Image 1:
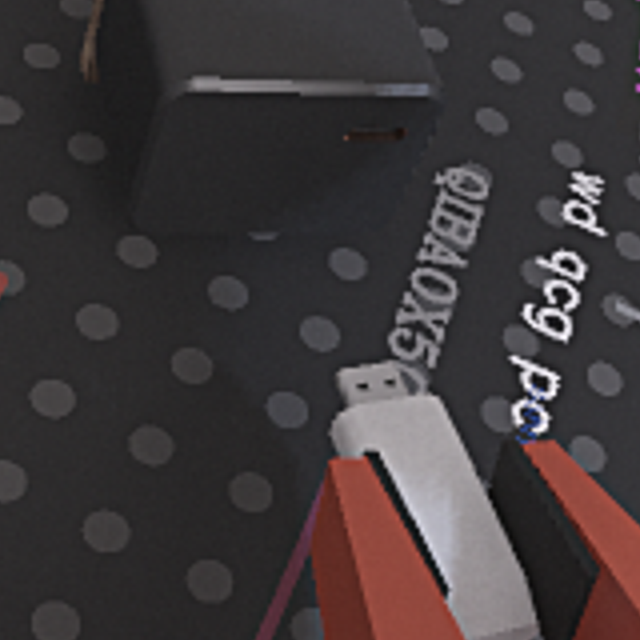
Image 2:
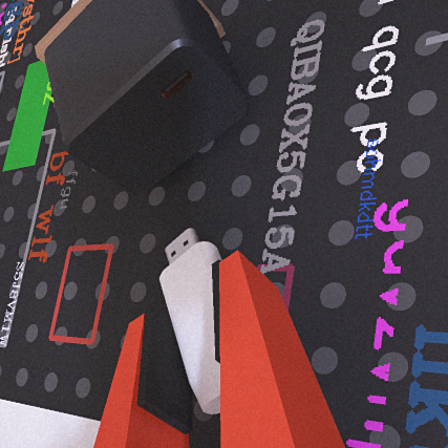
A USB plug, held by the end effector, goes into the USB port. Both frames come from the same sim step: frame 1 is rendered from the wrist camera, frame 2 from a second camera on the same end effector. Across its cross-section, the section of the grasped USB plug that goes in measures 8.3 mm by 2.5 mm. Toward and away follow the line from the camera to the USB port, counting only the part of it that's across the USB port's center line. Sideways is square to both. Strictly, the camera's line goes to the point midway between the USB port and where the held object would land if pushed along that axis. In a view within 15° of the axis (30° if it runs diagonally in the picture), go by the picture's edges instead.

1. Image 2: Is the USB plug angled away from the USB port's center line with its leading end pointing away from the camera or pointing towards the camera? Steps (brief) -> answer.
If it were straight, the USB plug would be seen about 55° from end-on
It's seen about 46° from end-on
Its tail end leans 55 - 46 = 9° towards the camera, so its leading end points away from the camera
=> Away
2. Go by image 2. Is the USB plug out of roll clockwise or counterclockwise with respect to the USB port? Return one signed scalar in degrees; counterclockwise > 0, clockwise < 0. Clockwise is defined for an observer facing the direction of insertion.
+3
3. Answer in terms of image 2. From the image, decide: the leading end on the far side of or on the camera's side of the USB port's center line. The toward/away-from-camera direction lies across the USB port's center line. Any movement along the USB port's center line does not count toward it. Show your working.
Image 2: leading end at [179, 240], USB port at [177, 84]
Image 1: leading end at [364, 371], USB port at [376, 134]
Let g be the gap along the axis, d the offset away from image 2's camera, and s the offset to the right in image 2
s ≈ -10.9 mm
In image 2 it looks 28.8 mm out along the axis: 0.66 g + 0.75 d + 0.04 s = 28.8
In image 1 it looks -10.2 mm across the axis (right is positive): -0.83 d + 0.56 s = -10.2
Solving: g = 38.7 mm, d = 4.9 mm
=> Far side
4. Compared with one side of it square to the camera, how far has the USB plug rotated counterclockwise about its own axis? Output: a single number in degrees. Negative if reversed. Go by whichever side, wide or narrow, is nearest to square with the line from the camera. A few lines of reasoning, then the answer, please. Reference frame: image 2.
Across its leading end, its midline runs from [166, 251] to [193, 228]
Square to the camera, that would run from [161, 246] to [197, 233]
So it's rolled about 30° counterclockwise
=> +30
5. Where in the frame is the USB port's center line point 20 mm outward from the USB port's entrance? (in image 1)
[414, 247]
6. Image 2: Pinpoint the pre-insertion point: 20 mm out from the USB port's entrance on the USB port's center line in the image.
[199, 144]
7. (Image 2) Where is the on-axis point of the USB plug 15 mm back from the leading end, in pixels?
[197, 291]
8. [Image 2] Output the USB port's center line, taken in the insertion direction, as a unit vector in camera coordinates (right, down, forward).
[-0.26, -0.85, 0.45]
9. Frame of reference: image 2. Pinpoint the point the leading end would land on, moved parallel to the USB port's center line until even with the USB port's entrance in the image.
[140, 115]
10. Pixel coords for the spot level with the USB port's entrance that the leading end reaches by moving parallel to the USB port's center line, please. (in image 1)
[297, 132]
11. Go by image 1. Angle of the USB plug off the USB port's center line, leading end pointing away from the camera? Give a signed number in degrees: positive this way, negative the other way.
+5
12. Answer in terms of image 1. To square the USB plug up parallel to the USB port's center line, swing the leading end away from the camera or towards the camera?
Towards
